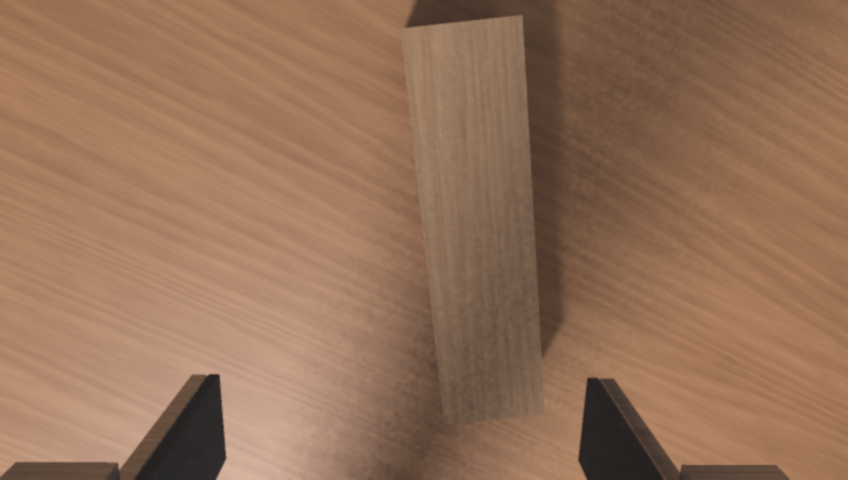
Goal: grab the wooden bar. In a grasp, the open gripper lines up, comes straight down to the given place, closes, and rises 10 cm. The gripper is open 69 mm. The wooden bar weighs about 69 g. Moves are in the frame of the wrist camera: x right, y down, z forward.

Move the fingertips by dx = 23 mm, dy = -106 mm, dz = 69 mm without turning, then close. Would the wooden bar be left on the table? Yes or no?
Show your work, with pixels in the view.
Open fingertips: [375, 9] and [593, 15]
Their height above the table: 10 mm
Way in: clear.
The fingers overlap it by 14 mm from their tips.
Width at the pads: 35 mm
Once gripped, the pads press on it head-on.
Weight: about 69 g
Center of mass: [475, 230], 66 mm horizontally from the middle of where it's gripped
The pads can hold that.
Answer: No
